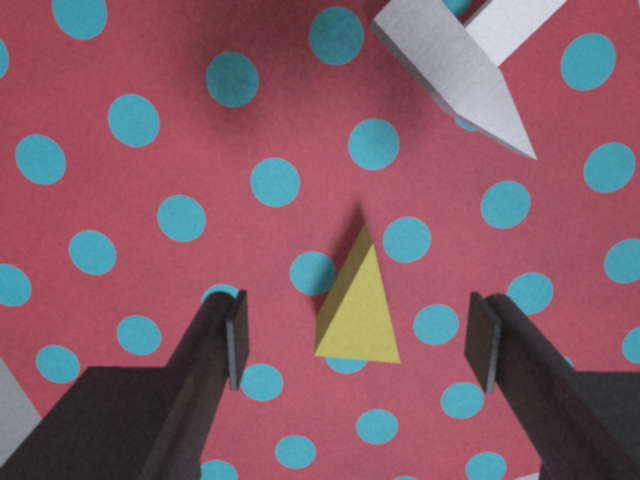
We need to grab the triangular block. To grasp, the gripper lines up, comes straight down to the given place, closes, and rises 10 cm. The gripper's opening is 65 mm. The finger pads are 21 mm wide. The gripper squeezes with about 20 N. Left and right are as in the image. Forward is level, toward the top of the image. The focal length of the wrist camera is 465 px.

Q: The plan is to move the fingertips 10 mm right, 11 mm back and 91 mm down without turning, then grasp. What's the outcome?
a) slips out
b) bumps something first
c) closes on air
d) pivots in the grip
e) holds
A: e

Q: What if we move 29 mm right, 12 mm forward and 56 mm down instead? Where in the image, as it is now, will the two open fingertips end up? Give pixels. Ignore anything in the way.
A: [341, 229] and [502, 230]

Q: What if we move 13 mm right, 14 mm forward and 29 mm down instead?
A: [298, 246] and [484, 247]
